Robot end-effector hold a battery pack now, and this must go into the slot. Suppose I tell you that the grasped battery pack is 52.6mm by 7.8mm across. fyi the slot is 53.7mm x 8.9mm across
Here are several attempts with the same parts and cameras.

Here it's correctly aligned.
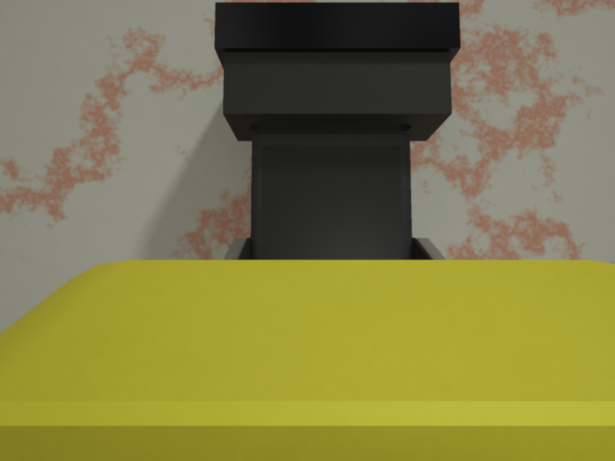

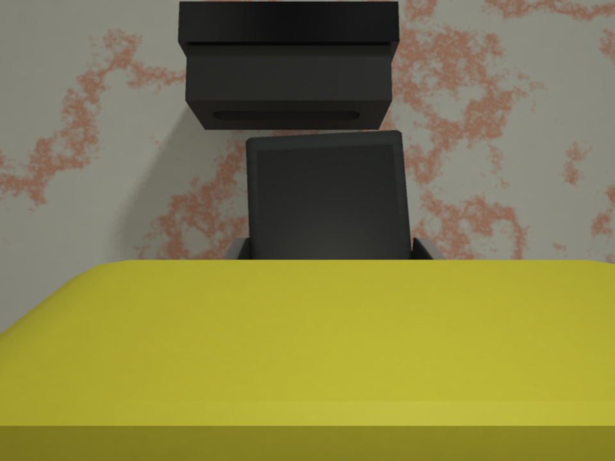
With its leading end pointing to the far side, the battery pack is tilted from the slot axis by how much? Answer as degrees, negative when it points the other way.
0.0
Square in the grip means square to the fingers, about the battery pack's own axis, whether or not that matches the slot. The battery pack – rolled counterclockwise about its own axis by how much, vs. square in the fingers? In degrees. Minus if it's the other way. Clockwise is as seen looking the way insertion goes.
0.0
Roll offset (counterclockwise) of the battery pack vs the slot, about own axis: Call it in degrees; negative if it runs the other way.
0.0
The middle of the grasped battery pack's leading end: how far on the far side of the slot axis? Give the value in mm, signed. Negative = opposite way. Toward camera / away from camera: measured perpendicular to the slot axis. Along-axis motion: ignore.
-11.1
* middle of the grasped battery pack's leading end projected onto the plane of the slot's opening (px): (323, 103)
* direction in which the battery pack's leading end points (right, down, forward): [-0.05, -0.99, 0.12]
